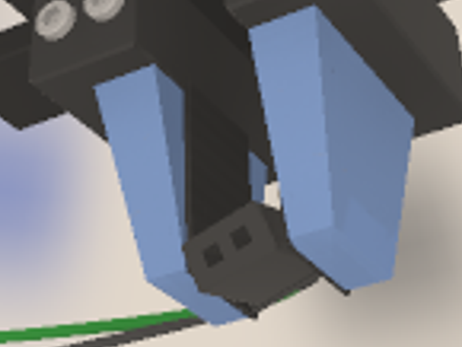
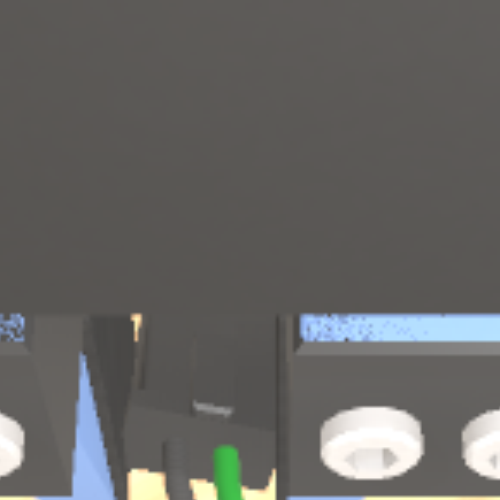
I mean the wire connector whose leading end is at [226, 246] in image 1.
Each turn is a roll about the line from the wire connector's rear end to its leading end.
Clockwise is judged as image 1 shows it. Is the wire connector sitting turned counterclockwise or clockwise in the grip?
counterclockwise

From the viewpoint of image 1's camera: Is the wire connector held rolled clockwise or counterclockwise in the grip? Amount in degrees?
14.3° counterclockwise

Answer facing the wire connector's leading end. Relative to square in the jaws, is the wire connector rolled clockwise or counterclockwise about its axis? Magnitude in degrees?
14.3° counterclockwise
